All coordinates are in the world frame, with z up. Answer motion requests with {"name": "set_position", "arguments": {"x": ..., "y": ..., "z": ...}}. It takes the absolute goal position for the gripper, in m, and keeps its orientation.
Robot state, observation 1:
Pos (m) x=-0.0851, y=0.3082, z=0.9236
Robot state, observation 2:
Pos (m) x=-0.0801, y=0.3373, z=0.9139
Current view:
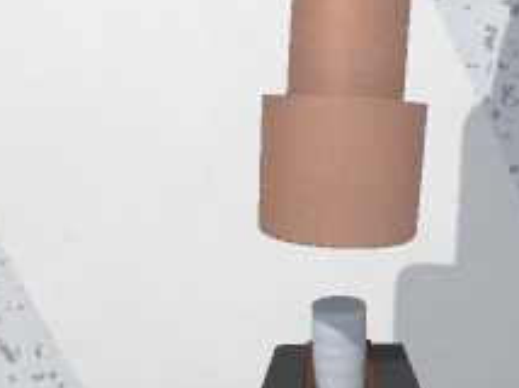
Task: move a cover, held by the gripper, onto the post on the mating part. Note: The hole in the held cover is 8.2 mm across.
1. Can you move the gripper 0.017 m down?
{"name": "set_position", "arguments": {"x": -0.0801, "y": 0.3373, "z": 0.8969}}
